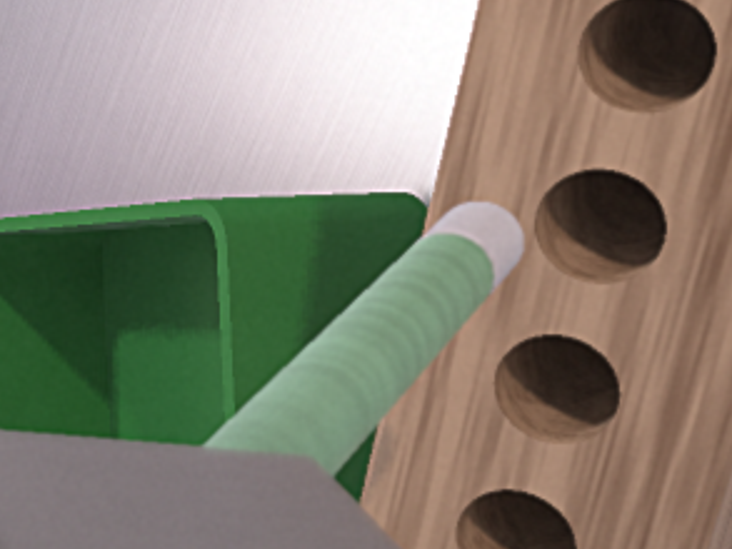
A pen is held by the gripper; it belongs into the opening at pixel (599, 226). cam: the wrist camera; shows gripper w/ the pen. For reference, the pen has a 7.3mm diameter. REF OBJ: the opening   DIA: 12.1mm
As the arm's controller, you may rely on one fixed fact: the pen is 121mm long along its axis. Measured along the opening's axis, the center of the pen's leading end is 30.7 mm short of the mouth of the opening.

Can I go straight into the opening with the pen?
Not yet. Shift the pen 4.2 mm right and 5.0 mm down in the image. Then guide it straight in.
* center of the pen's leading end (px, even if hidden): [482, 238]
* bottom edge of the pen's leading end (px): [478, 265]
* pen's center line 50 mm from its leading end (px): [310, 417]
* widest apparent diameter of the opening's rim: 132 px
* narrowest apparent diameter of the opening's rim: 115 px
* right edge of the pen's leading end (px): [513, 242]
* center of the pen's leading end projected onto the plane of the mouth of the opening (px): [562, 173]
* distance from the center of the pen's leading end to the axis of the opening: 6.5 mm
